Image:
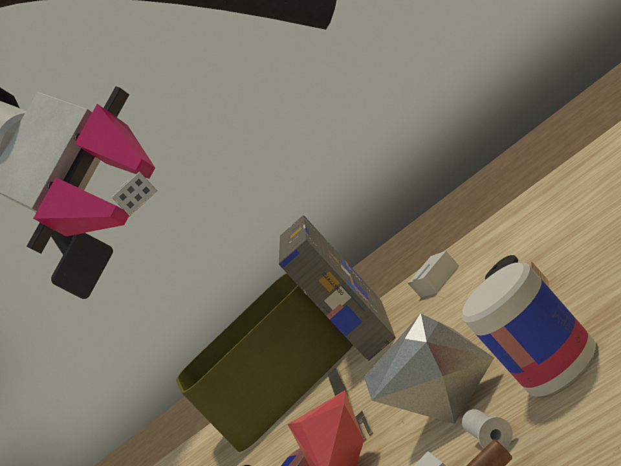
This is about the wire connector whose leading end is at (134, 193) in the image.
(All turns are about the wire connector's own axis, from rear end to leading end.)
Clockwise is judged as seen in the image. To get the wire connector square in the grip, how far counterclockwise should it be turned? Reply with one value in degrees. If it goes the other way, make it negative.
19
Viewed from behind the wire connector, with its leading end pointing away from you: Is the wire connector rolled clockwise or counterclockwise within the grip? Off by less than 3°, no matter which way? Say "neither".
Counterclockwise
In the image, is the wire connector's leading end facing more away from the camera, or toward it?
Toward
